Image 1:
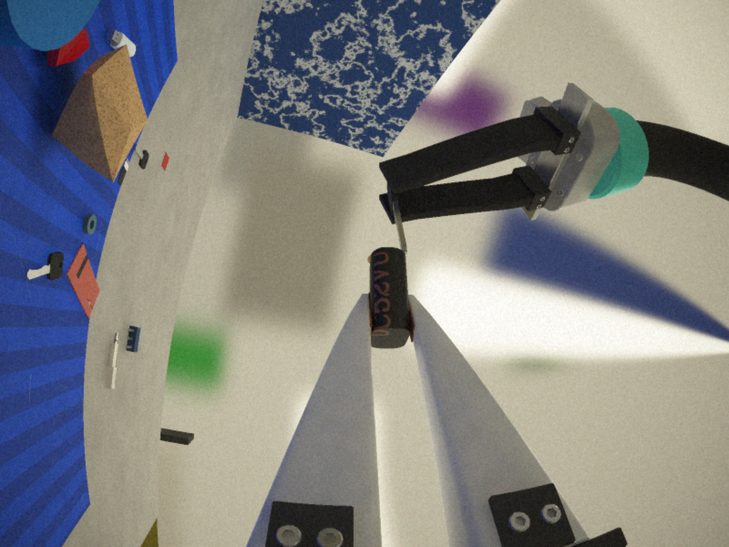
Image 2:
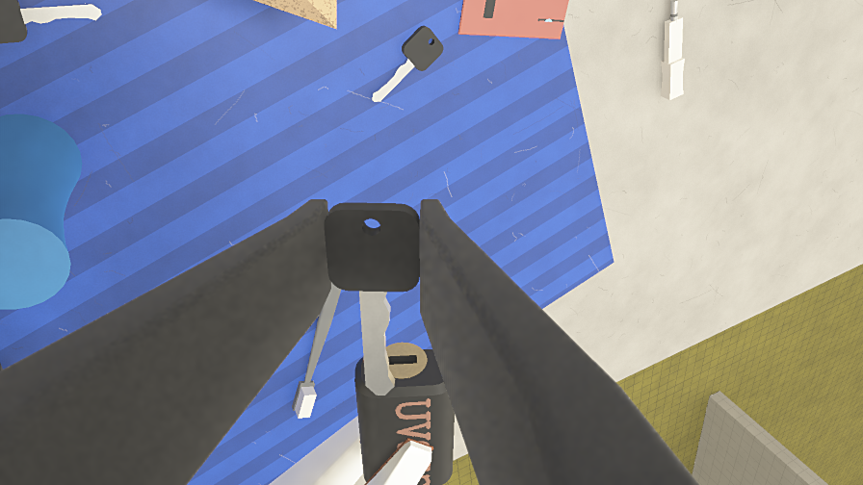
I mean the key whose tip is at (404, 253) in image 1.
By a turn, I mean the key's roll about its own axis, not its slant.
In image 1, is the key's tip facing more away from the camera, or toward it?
Toward
